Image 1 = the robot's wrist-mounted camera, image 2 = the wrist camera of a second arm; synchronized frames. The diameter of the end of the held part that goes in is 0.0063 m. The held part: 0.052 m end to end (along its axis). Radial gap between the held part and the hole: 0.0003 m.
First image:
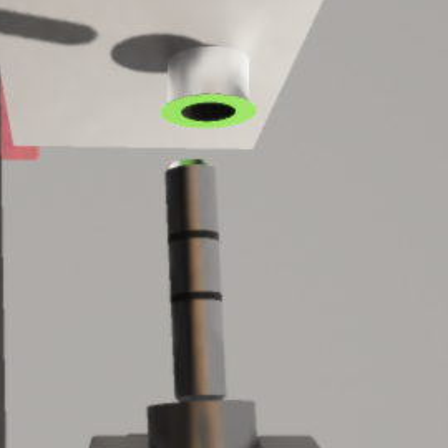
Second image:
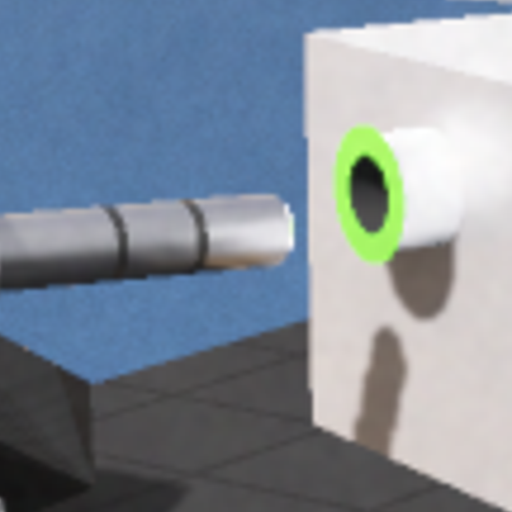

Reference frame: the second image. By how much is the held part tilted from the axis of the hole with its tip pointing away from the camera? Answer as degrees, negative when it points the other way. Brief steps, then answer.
Tip at (281, 229)
20 mm back along its center line: (73, 247)
If it were straight, that would be at (71, 256)
The difference has a component of 3.3 px towards the camera
At about 4.9 px/mm, that's 3.3 / 4.9 = 0.7 mm
Its rear end leans asin(0.7 / 20) = 2° that way, so its tip points away from the camera
Answer: 2
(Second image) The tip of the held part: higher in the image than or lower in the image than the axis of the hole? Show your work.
Tip at (281, 229), hole at (369, 194)
Gap along the axis ≈ 7.5 mm
Pushed straight in, it lands at (356, 219)
Its miss has a component of 23.0 px down in the image
Scale that way ≈ 11.47 px/mm
Offset = 23.0 / 11.47 = 2.0 mm
Answer: lower
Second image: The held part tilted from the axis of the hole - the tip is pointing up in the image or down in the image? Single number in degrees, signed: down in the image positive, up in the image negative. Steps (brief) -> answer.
Tip at (281, 229)
20 mm back along its center line: (73, 247)
If it were straight, that would be at (71, 256)
The difference has a component of 8.6 px up in the image
At about 12.01 px/mm, that's 8.6 / 12.01 = 0.7 mm
Its rear end leans asin(0.7 / 20) = 2° that way, so its tip points down in the image
Answer: 2
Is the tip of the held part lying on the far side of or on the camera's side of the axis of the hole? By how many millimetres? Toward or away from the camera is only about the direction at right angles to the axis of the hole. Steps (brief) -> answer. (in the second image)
The second image: tip at (281, 229), hole at (369, 194)
The first image: tip at (190, 164), hole at (208, 111)
Let g be the gap along the axis, d the offset away from the second image's camera, and s the offset downward in the second image
s ≈ 2.0 mm
In the second image it looks 7.9 mm out along the axis: 0.87 g + 0.49 d = 7.9
In the first image it looks 6.2 mm out along the axis: 0.94 g - 0.34 d + 0.04 s = 6.2
Solving: g = 7.5 mm, d = 2.8 mm
Answer: far side, 2.8 mm
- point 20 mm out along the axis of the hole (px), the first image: (209, 266)
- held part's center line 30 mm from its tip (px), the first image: (200, 404)
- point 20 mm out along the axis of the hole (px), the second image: (163, 220)
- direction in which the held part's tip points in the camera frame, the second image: [0.85, -0.11, 0.52]
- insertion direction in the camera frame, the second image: [0.86, -0.15, 0.49]
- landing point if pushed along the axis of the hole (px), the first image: (189, 105)
